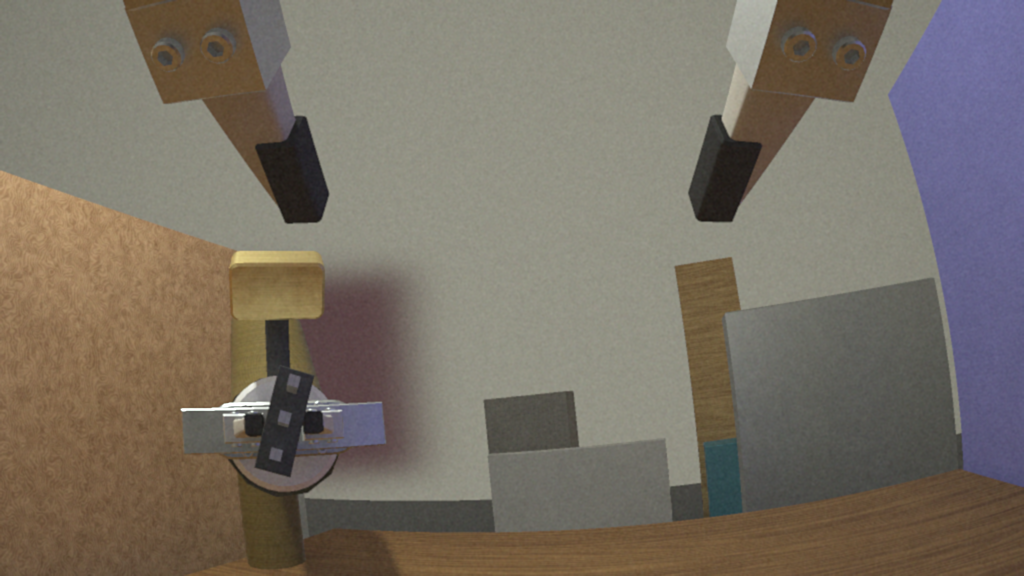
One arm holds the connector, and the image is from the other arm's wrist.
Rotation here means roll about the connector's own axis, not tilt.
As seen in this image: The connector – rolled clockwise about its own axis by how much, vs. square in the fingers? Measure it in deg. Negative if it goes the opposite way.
+18

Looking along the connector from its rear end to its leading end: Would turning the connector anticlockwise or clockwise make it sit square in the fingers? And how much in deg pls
18° clockwise
